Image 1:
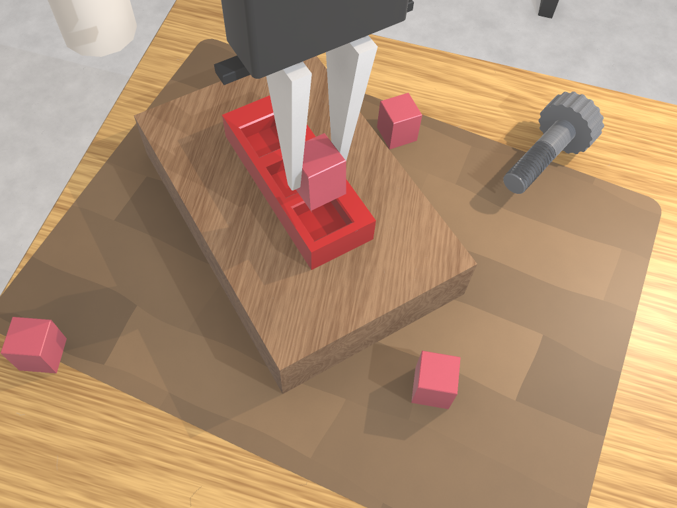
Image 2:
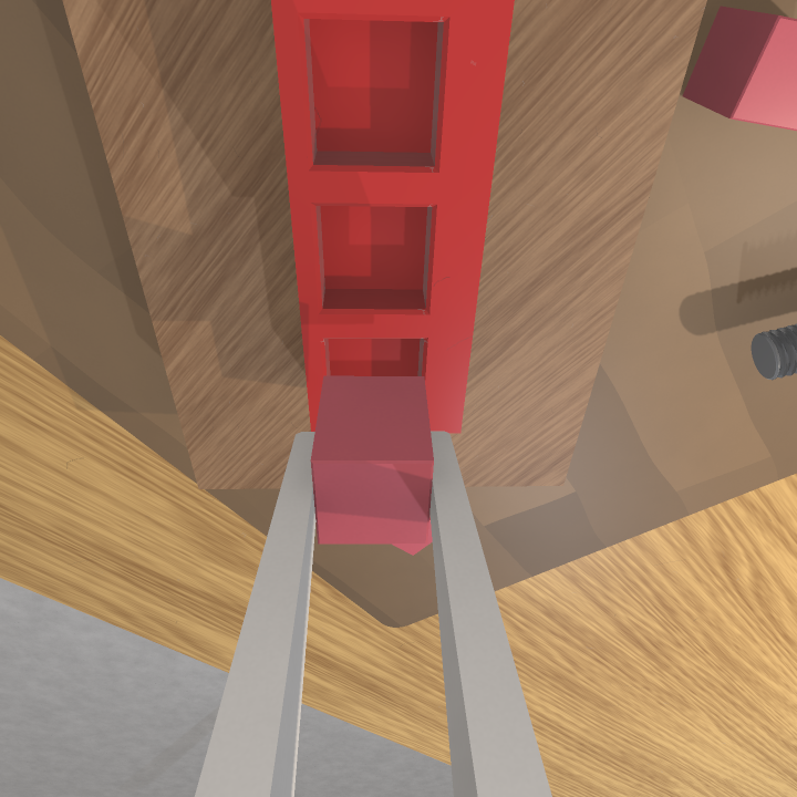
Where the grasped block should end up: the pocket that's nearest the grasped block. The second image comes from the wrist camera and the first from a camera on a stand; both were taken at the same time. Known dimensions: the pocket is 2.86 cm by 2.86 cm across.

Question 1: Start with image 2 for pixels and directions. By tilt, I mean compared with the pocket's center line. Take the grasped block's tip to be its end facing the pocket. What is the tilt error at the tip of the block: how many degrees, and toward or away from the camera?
3° away from the camera

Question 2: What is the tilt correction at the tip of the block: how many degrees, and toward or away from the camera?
3° toward the camera

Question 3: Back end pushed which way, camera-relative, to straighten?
Away from the camera.

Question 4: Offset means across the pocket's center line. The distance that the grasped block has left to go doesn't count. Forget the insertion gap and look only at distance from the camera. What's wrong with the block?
Too close to the camera.

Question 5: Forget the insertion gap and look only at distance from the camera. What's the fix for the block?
Move it away from the camera.

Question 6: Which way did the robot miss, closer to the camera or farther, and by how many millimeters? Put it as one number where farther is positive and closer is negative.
-5.3 mm
